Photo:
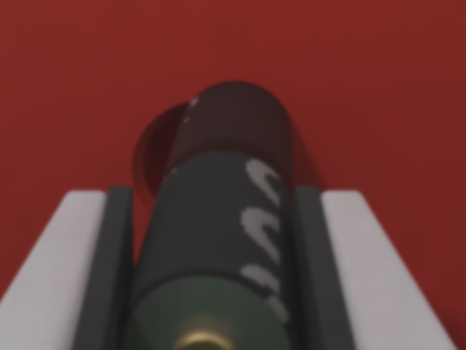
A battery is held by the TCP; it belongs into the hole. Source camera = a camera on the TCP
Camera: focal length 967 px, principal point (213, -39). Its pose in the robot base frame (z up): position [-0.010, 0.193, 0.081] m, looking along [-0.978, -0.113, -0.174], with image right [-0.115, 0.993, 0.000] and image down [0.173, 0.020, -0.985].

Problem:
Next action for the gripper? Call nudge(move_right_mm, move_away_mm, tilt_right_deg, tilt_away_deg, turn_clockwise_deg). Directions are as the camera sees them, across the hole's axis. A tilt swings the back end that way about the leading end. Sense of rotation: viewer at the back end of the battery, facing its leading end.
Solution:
nudge(-4.2, 4.8, 4, 1, 0)
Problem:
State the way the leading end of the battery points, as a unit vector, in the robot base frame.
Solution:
[-1.00, -0.05, -0.01]
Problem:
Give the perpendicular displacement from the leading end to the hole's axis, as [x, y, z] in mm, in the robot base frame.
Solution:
[0.5, -4.1, -4.9]
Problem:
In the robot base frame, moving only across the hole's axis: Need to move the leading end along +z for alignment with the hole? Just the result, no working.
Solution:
No
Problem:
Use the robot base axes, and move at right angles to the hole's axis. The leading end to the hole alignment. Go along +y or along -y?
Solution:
-y
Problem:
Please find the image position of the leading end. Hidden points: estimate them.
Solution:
(236, 134)
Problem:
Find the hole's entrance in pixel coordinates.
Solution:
(203, 169)
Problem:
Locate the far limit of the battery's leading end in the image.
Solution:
(236, 188)
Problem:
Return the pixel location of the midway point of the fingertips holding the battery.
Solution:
(213, 239)
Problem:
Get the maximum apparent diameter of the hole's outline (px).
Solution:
123 px
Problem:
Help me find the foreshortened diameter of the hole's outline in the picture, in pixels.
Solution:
116 px
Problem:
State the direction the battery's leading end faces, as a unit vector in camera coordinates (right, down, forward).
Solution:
[0.07, -0.16, 0.98]
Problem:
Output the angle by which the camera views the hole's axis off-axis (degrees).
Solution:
22 deg
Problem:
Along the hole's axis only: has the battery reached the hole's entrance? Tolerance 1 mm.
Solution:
Yes
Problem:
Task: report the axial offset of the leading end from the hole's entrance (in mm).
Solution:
0.6 mm
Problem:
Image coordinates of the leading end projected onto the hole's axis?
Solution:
(203, 171)
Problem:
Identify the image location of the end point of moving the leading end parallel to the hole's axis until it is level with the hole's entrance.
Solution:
(235, 132)
